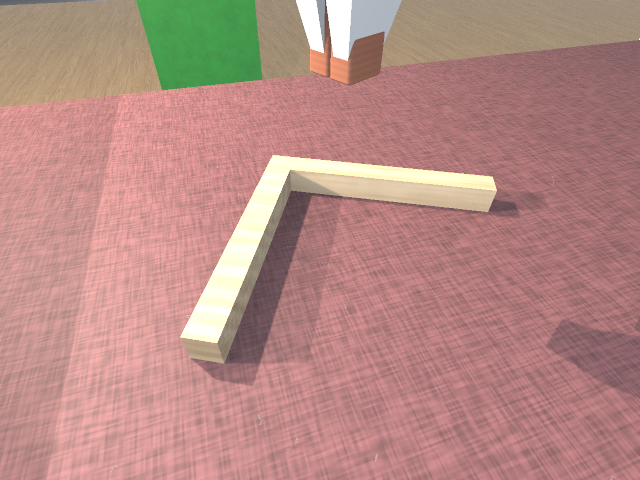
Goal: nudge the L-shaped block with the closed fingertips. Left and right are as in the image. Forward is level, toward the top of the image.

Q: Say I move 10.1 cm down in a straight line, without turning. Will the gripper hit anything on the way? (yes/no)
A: yes
